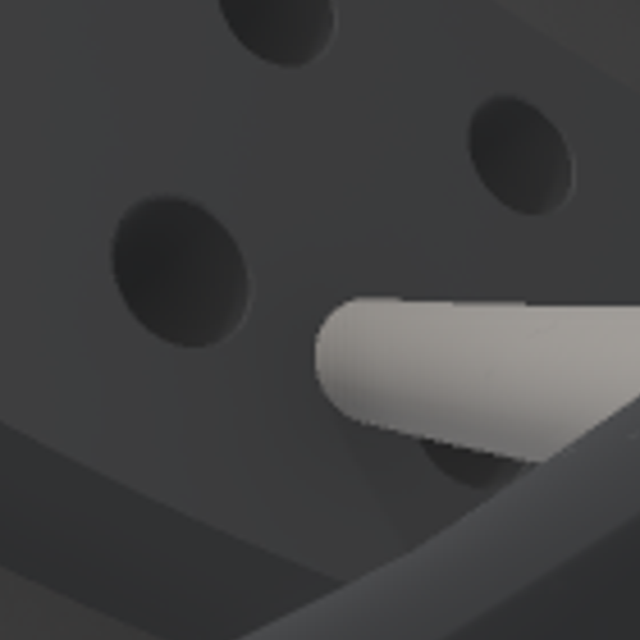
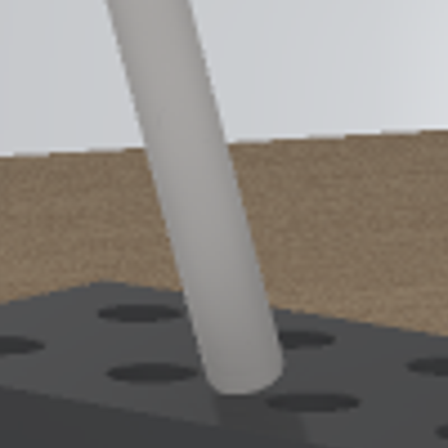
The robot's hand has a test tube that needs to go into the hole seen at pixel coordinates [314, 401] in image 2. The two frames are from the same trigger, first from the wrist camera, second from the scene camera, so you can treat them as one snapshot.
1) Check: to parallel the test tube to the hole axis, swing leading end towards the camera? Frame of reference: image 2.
yes
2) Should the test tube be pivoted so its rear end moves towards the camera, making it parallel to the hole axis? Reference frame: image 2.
no
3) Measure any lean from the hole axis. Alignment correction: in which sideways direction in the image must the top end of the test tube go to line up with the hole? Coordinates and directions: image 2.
Right
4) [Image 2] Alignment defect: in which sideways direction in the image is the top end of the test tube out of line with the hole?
Left
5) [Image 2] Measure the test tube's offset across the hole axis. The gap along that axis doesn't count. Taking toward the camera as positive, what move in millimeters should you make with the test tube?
6.7 mm
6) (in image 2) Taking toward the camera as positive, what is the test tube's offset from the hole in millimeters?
-6.7 mm
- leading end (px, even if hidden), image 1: (367, 361)
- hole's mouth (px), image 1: (473, 418)
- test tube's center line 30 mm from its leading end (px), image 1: (540, 384)
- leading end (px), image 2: (247, 377)
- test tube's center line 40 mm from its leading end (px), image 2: (167, 76)
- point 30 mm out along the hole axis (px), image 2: (312, 149)
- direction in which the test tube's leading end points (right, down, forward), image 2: [0.23, 0.86, 0.45]
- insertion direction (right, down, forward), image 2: [0.01, 0.97, 0.22]
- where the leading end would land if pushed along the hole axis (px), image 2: (247, 389)
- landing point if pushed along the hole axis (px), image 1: (359, 366)
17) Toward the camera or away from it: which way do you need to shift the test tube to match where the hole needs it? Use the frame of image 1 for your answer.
Away
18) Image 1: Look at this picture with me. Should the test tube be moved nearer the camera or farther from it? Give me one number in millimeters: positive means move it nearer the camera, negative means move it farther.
-7.1 mm
